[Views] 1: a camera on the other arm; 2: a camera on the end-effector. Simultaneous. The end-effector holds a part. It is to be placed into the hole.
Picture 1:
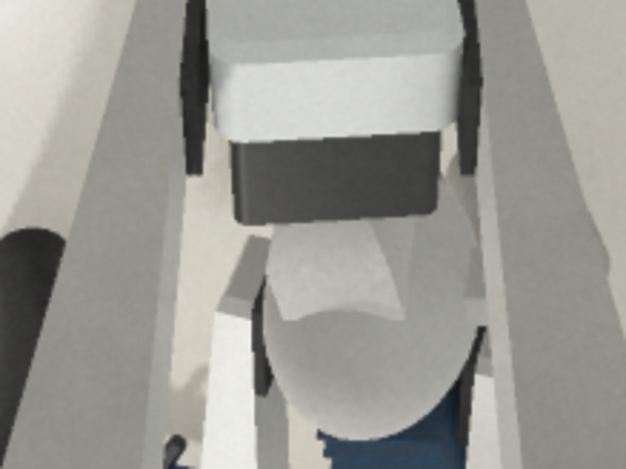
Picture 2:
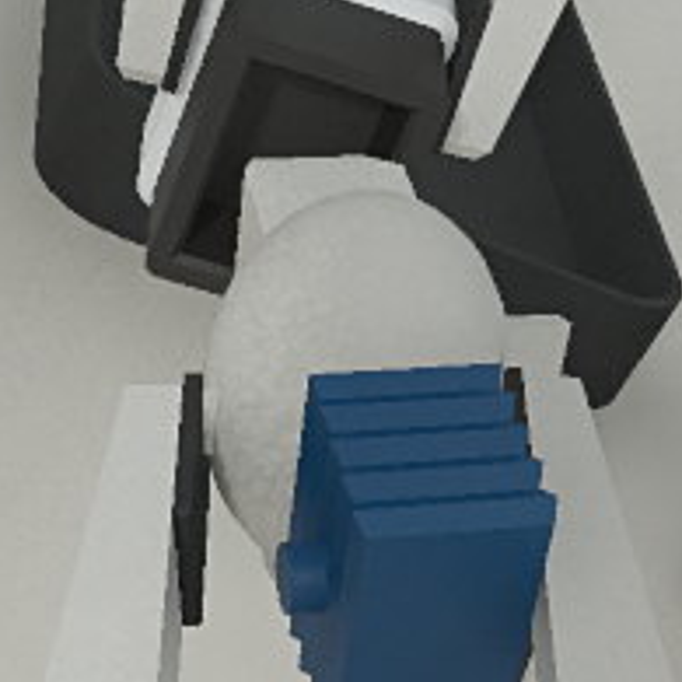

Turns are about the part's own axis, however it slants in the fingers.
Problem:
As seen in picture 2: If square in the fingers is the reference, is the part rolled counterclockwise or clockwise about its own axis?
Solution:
clockwise

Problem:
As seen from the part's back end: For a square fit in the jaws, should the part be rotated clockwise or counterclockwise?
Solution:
counterclockwise

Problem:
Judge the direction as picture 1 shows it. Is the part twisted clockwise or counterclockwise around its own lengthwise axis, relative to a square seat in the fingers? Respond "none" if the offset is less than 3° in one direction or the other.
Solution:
counterclockwise
